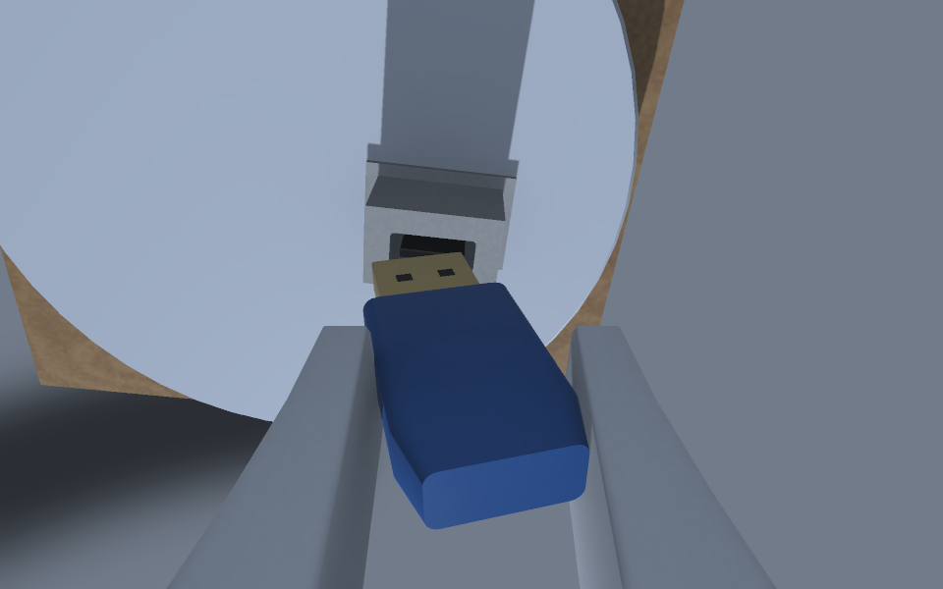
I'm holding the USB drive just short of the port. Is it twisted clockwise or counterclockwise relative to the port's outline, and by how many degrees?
Counterclockwise, 7 degrees.

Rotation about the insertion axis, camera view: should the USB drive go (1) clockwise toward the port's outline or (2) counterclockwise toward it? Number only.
1

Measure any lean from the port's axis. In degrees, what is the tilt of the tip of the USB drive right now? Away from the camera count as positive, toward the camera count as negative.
+4°

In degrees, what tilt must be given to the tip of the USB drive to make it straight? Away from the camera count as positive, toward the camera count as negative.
-4°

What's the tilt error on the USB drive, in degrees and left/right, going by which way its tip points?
15° left

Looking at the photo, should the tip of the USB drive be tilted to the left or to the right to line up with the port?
To the right.

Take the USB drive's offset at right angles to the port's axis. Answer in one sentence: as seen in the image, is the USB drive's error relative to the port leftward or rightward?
Its error is leftward.

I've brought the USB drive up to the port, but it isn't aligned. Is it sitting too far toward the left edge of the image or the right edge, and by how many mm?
The left edge, 2 mm

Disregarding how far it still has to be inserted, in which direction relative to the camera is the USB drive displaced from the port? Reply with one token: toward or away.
toward

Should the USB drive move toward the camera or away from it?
away
